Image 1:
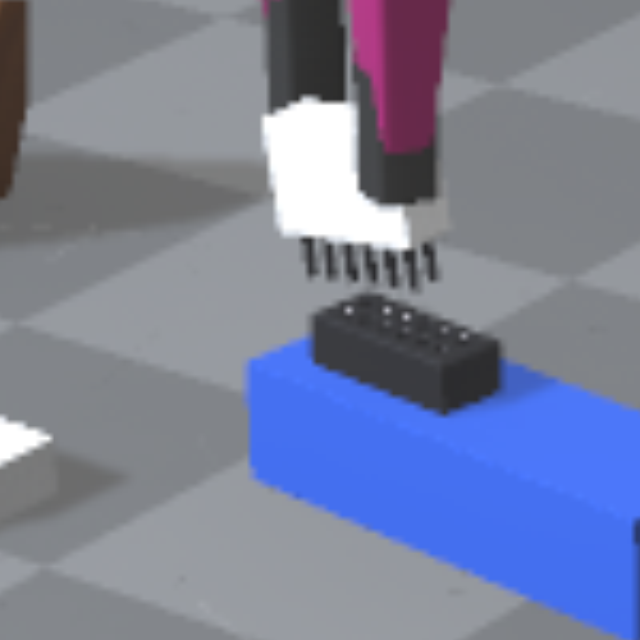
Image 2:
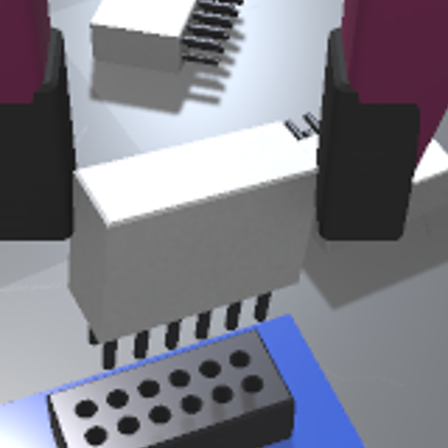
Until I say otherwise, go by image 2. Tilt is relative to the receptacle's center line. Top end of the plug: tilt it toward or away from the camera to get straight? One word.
toward
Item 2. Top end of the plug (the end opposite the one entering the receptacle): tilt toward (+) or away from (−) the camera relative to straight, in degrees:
-4°
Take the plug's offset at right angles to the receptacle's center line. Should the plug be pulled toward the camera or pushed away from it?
pulled
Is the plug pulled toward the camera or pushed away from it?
pushed
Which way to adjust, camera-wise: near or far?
Near.
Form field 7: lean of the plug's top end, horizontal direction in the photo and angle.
Right, 7°
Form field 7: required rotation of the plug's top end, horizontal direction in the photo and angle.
Left, 7°
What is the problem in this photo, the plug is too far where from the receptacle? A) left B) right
B
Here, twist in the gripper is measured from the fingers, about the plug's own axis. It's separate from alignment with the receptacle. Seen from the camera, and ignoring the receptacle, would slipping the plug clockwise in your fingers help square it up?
Yes
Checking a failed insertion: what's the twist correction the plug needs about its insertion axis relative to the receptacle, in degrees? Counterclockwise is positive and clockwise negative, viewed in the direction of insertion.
-6°
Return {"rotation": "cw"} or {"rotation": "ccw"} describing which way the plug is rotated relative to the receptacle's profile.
{"rotation": "ccw"}
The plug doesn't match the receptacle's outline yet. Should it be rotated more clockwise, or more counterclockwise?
It should be rotated more clockwise.
